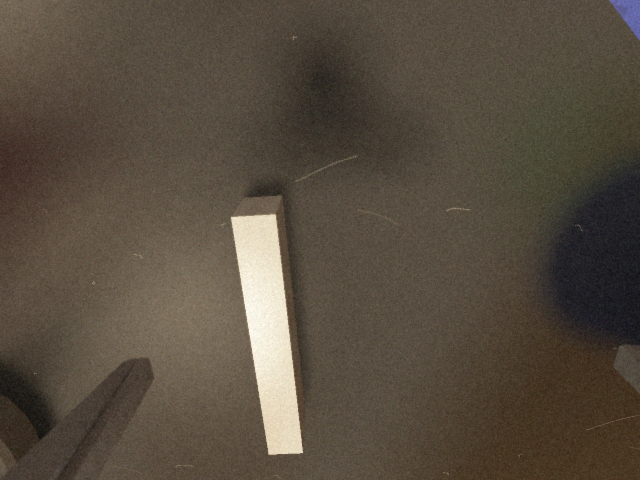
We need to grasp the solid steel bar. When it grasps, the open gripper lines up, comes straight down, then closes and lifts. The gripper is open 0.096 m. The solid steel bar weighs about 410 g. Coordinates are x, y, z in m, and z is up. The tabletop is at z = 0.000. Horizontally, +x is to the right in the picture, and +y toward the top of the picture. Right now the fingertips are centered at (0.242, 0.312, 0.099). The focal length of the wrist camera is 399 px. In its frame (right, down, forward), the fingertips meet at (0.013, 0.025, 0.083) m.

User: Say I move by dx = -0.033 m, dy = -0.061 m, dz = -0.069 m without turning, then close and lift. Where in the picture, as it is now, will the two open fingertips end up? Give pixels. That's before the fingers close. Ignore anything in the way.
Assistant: (162, 373) and (387, 367)

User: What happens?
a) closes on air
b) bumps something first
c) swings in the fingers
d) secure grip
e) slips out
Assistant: a
